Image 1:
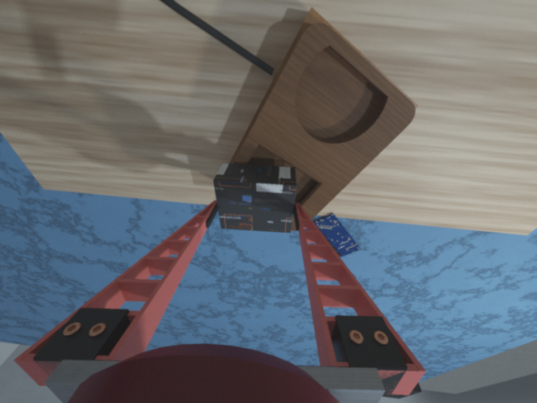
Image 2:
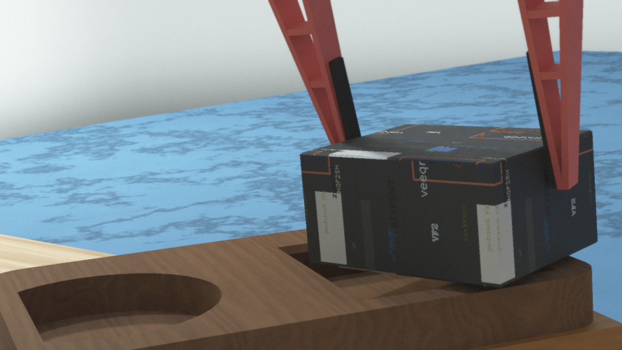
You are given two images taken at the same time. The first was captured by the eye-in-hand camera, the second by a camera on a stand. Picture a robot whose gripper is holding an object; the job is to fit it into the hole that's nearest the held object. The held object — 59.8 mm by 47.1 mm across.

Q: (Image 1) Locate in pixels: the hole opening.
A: (274, 186)
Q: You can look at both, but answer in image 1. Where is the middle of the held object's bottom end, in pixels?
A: (259, 189)
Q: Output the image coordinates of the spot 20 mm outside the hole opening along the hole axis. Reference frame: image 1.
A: (273, 200)
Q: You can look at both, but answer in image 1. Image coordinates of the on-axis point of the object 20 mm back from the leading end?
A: (256, 202)
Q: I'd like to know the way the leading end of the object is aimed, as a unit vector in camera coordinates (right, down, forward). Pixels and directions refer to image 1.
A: [0.05, -0.61, 0.79]
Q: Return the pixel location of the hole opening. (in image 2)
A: (407, 257)
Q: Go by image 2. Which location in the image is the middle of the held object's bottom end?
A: (452, 253)
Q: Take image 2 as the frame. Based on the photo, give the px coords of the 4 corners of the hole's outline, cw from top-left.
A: (285, 247), (441, 225), (544, 268), (365, 297)
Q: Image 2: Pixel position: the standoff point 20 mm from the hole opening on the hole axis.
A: (403, 185)
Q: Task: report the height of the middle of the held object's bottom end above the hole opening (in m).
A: 0.0023
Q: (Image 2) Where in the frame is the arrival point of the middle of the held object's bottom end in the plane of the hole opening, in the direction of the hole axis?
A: (453, 261)
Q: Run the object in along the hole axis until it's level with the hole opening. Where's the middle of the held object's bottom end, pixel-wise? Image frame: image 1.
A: (259, 187)
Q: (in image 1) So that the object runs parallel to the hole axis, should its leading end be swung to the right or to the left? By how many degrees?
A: 1° right
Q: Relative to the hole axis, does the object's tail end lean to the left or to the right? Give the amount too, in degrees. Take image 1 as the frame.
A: 1° right
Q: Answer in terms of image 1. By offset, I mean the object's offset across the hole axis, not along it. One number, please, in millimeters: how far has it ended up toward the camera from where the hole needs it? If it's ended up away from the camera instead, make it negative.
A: -3.4 mm
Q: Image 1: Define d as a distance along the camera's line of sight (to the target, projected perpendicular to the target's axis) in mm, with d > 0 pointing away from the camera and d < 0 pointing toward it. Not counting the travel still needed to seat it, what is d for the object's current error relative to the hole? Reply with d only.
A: 3.4
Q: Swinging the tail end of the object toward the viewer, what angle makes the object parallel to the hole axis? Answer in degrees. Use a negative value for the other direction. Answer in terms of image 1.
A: -1
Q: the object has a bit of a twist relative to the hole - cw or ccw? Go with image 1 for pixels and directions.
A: ccw
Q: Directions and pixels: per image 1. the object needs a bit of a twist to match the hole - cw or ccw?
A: cw
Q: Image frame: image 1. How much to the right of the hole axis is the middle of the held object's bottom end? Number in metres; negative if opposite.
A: -0.0134
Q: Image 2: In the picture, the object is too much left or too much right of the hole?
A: Too much right
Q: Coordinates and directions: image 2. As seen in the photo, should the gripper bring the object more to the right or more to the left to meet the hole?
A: It should bring it more to the left.
